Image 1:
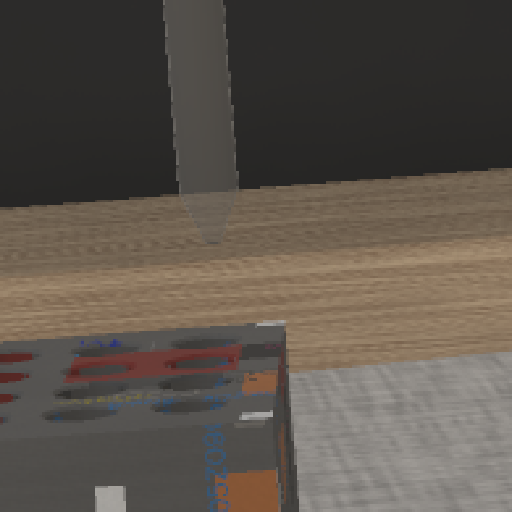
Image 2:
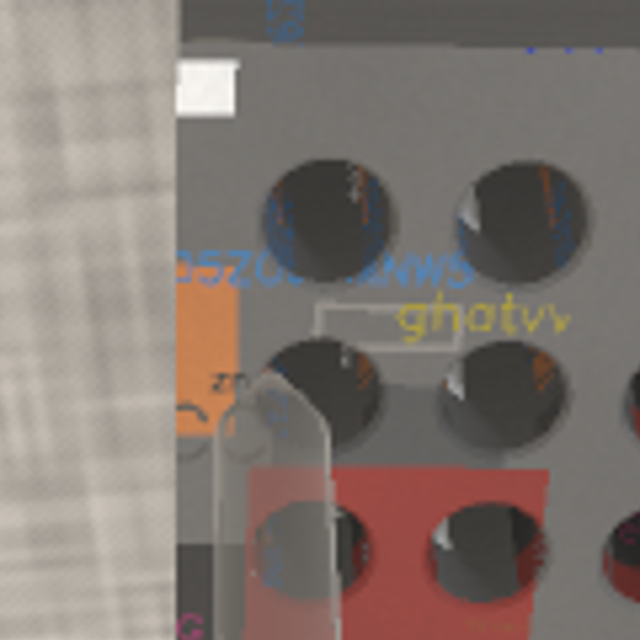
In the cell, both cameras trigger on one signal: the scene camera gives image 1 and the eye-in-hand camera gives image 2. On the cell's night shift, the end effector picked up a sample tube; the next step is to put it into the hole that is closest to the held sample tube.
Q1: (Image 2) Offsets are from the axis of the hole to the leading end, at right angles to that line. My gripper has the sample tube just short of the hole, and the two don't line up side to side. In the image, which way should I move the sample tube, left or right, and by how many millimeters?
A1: Right, 4.9 mm
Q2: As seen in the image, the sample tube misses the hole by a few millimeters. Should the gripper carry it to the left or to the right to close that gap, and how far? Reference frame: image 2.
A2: To the right, 4.9 mm
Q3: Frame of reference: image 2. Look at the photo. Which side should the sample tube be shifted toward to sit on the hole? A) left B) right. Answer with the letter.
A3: B
